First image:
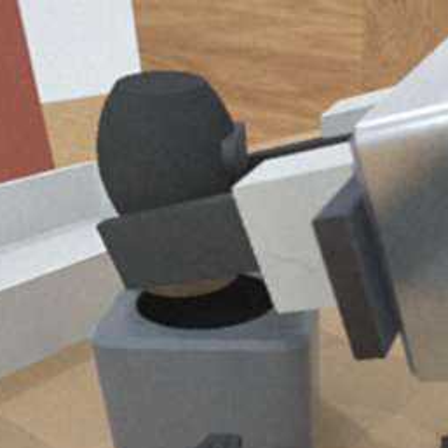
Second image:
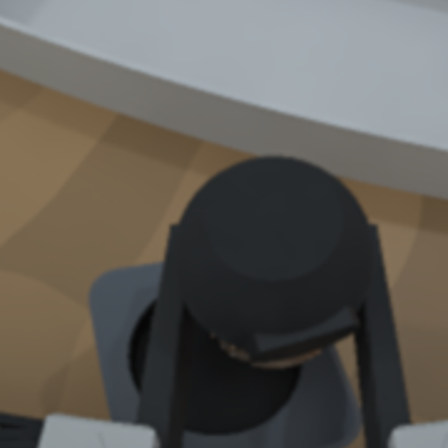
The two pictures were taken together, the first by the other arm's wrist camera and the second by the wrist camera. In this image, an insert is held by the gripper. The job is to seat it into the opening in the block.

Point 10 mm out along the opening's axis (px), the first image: (203, 258)

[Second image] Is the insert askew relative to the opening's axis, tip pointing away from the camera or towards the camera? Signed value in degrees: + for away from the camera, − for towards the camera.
3
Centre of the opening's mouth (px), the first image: (207, 298)
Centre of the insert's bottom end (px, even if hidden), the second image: (273, 302)
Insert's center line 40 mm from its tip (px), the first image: (163, 103)
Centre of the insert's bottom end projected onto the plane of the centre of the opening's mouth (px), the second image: (273, 304)
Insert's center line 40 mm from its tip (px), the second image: (273, 229)
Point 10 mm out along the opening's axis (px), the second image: (215, 343)

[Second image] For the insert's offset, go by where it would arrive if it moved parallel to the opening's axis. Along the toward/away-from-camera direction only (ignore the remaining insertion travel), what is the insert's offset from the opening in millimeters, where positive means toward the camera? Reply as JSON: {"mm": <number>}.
{"mm": -13.2}

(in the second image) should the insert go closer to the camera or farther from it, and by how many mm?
closer to the camera, 13.2 mm

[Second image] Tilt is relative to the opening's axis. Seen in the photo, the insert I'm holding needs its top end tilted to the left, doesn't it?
No

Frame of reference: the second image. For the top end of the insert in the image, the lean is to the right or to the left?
left
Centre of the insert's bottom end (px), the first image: (186, 269)
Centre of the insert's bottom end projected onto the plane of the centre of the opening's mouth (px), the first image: (186, 274)
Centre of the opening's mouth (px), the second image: (215, 355)
